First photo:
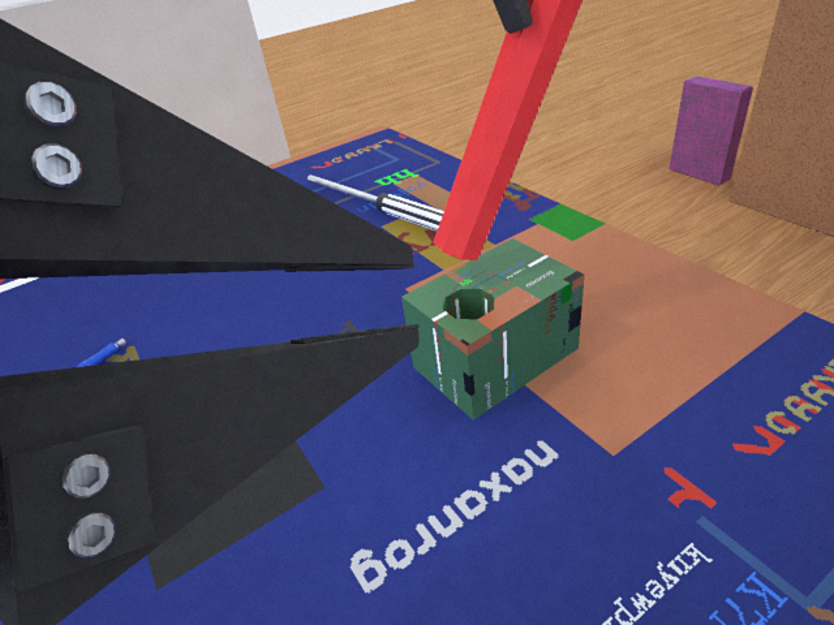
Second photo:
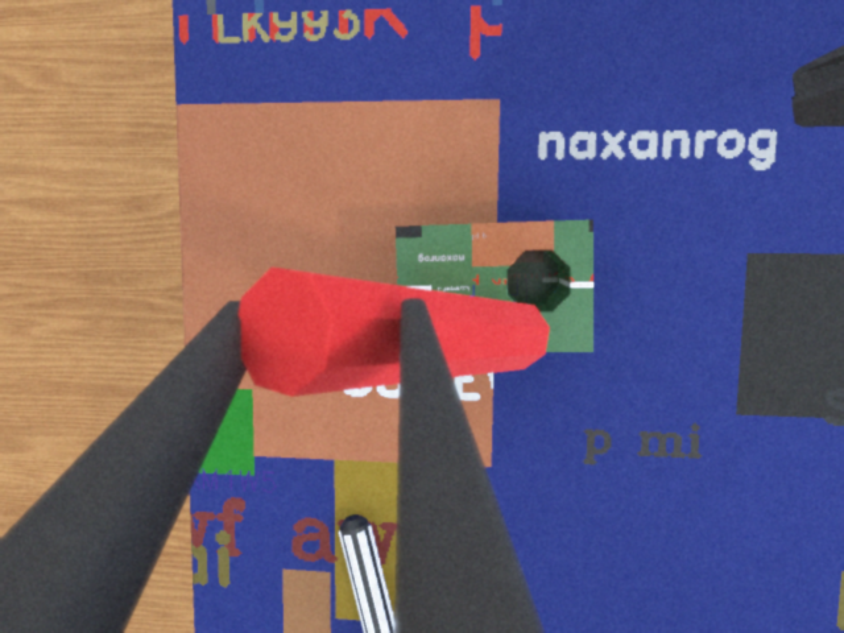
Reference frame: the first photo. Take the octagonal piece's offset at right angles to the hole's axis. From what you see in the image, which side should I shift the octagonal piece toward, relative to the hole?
The right
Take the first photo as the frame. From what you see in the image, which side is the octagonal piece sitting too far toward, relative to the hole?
The left
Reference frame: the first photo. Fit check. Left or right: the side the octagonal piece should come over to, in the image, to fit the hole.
Right
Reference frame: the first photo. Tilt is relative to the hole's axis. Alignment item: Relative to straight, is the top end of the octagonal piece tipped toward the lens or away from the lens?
The top end is tipped 8° away from the lens.
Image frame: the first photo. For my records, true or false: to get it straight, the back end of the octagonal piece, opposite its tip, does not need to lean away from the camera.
True
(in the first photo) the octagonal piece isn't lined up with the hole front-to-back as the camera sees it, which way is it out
back, away from the camera
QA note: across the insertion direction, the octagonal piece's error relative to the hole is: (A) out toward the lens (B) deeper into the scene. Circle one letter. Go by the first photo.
B
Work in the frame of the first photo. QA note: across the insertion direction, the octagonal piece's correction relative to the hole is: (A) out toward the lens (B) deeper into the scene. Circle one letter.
A
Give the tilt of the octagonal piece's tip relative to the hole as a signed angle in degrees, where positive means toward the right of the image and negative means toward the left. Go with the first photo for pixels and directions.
-24°
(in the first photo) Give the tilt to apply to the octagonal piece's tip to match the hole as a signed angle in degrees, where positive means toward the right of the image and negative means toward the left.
+24°
